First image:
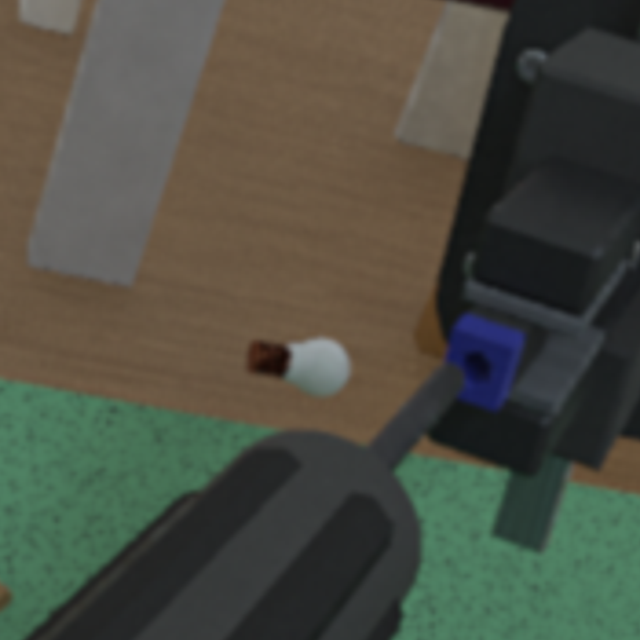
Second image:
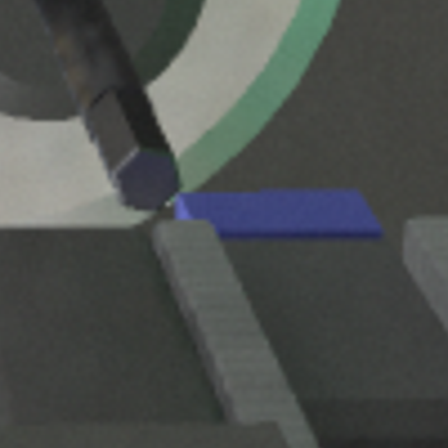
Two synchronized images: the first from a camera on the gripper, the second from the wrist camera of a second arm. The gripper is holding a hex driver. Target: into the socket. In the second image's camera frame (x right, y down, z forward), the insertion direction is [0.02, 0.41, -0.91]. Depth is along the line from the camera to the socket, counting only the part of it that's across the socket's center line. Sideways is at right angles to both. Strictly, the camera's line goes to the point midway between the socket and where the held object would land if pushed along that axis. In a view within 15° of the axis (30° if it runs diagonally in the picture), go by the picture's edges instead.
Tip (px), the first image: (450, 376)
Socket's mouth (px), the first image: (475, 369)
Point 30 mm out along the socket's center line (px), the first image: (393, 467)
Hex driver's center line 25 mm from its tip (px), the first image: (376, 463)
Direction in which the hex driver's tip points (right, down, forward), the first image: [0.27, -0.34, 0.90]
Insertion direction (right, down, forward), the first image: [0.27, -0.34, 0.90]
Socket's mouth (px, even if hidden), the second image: (262, 269)
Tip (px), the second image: (147, 181)
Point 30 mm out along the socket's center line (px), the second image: (167, 81)
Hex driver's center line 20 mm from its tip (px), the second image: (96, 66)
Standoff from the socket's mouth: 0.012 m
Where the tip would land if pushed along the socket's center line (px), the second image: (185, 266)
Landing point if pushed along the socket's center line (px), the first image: (481, 341)
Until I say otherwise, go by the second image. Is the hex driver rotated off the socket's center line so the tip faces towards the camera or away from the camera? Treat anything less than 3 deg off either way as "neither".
neither
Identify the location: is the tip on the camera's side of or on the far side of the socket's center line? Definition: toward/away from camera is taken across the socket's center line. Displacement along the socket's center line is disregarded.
Camera's side
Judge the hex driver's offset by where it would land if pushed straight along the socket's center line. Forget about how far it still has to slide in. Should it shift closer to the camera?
No
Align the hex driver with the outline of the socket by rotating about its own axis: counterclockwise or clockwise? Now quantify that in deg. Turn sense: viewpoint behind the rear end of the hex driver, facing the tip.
13.0 deg clockwise
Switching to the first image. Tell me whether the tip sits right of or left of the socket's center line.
Right
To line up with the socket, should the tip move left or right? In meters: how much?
0.001 m left
